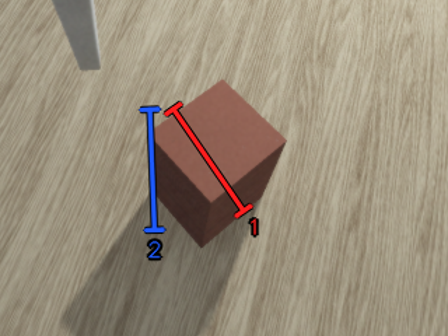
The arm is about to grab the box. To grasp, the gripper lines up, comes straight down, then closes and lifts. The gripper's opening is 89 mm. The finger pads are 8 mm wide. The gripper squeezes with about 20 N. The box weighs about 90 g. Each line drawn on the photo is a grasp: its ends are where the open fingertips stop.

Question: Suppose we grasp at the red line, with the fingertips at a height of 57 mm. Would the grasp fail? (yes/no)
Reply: no
